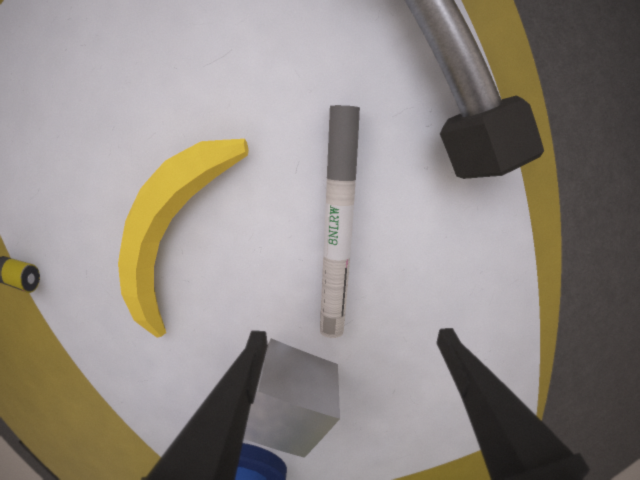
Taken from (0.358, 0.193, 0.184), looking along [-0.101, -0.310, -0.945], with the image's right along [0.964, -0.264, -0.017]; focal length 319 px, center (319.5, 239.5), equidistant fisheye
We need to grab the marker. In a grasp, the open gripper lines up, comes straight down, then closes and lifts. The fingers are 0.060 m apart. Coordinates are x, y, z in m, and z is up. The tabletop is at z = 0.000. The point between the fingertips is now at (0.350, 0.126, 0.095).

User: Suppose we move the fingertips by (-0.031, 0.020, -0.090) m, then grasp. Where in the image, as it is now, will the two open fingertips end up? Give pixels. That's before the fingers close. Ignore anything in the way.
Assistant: (234, 230) and (334, 230)

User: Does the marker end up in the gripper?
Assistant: No.
